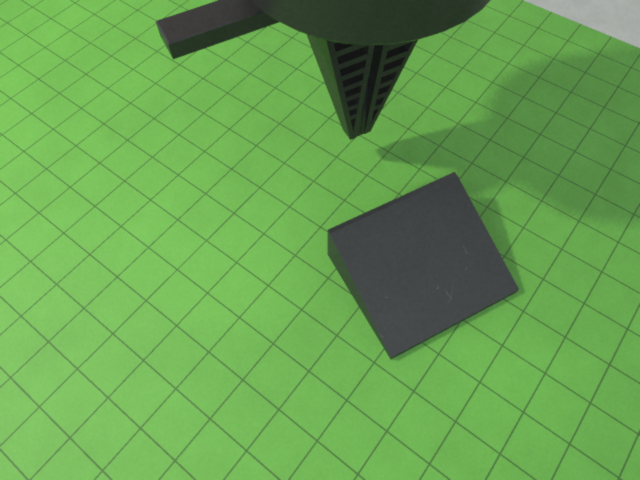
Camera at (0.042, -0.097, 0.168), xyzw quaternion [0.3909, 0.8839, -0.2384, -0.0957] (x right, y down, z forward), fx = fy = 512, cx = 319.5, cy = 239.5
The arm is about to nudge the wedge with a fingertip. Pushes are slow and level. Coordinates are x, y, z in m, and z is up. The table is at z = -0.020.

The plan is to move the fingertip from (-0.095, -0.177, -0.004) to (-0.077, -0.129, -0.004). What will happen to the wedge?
It slides, and turns clockwise by about 25° (seen from above).
